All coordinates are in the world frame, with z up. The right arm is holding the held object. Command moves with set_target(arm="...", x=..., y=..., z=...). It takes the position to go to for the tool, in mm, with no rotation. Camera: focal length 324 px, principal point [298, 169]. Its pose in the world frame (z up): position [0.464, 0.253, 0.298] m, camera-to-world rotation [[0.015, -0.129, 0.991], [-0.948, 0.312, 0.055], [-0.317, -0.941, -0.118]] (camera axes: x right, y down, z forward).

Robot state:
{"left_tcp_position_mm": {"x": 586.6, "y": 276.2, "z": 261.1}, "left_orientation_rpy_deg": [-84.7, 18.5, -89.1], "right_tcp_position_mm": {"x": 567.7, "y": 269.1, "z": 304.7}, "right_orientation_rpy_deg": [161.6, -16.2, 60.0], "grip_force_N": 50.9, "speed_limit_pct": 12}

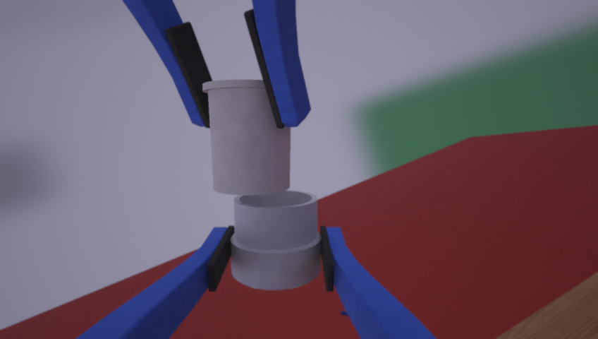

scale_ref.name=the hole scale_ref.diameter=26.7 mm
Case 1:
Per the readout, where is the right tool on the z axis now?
304.7
